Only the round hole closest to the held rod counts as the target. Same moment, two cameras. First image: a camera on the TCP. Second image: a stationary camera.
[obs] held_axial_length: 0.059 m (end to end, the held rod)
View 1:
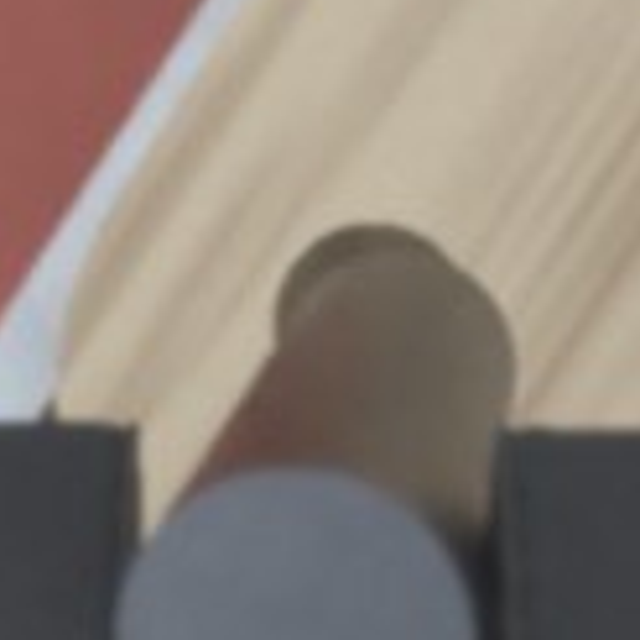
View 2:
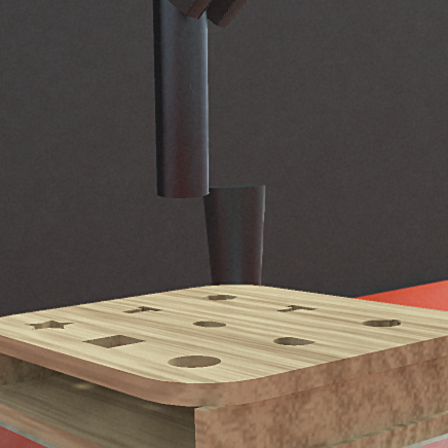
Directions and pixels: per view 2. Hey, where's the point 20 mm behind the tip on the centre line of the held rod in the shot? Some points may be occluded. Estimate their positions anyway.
[181, 108]

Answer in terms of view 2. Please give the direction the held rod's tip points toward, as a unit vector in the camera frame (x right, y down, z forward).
[0.04, 0.97, 0.25]

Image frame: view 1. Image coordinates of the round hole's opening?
[372, 323]

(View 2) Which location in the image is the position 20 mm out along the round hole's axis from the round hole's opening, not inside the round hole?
[191, 279]

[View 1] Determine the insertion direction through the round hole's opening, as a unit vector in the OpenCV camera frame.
[0.00, -0.18, 0.98]

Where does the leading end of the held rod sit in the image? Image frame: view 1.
[399, 369]

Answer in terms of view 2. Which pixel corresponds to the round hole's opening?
[194, 361]

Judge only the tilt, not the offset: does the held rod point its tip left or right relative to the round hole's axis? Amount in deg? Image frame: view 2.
1.0 degrees left

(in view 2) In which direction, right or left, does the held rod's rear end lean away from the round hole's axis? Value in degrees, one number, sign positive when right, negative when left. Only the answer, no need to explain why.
+1.0

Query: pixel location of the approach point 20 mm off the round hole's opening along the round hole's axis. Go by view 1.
[385, 355]

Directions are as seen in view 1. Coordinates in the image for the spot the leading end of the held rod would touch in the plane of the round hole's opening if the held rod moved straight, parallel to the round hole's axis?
[369, 301]

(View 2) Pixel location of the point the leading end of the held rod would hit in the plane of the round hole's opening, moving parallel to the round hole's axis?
[188, 361]

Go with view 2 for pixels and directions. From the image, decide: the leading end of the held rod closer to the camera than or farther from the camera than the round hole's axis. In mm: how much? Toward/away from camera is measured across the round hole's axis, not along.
0 mm

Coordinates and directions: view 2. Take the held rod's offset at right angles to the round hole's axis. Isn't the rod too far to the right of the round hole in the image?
No

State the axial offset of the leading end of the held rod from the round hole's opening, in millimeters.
41

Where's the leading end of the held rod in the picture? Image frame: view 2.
[182, 193]

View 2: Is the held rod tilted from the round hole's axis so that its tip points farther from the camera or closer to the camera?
Farther

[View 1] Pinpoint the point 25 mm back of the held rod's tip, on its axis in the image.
[364, 459]

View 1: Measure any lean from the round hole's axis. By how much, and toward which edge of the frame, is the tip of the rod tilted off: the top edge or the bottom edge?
3.1° toward the top edge
